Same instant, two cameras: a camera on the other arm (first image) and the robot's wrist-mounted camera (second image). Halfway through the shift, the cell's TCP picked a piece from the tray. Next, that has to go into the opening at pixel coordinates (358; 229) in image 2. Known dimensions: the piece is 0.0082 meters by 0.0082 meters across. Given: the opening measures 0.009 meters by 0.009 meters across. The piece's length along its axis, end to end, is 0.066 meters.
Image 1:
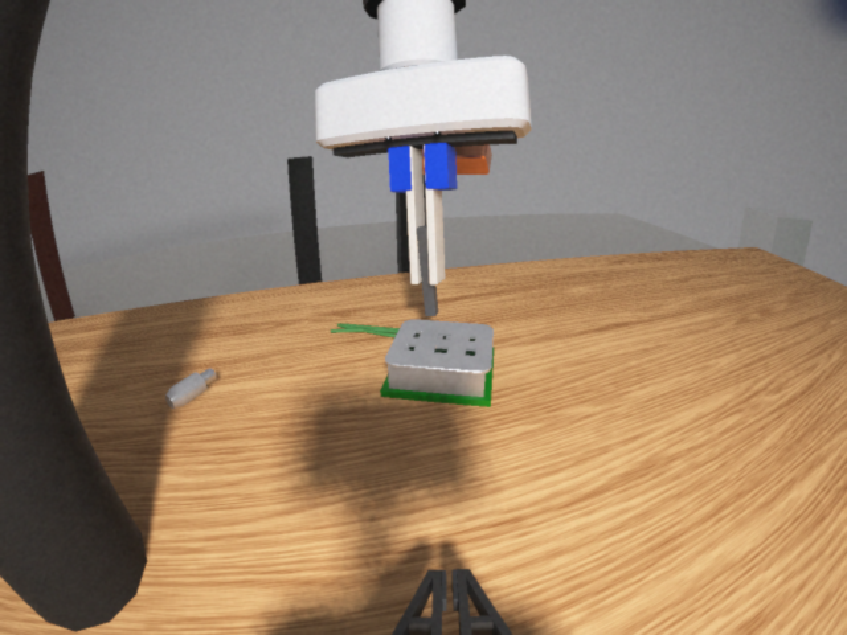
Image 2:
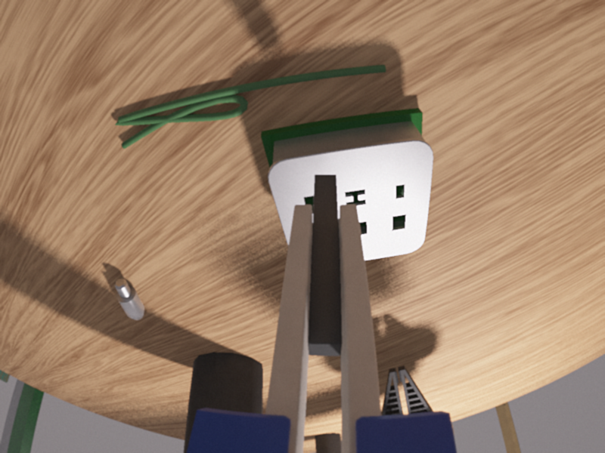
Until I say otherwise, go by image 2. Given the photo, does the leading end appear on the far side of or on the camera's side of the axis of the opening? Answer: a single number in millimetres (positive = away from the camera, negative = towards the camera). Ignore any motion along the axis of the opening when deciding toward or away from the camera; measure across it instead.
-37
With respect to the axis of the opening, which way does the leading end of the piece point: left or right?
Right
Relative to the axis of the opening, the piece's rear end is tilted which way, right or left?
Left
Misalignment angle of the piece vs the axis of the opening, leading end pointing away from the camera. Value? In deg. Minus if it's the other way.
0
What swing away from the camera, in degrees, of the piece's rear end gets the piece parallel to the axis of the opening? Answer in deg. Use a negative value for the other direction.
0
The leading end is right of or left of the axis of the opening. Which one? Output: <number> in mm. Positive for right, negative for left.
-10
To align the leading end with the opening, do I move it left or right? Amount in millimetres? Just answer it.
10 mm right
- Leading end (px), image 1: (432, 314)
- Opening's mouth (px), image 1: (440, 349)
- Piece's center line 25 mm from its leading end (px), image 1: (428, 282)
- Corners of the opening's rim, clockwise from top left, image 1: (435, 345), (448, 346), (446, 353), (433, 352)
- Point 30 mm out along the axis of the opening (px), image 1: (441, 308)
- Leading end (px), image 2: (325, 182)
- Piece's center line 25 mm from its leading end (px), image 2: (325, 230)
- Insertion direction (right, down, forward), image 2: [-0.04, -0.70, 0.72]
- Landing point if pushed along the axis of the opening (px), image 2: (323, 169)
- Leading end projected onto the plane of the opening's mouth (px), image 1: (432, 324)
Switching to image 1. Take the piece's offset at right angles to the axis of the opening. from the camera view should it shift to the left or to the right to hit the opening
to the right
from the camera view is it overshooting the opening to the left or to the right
to the left
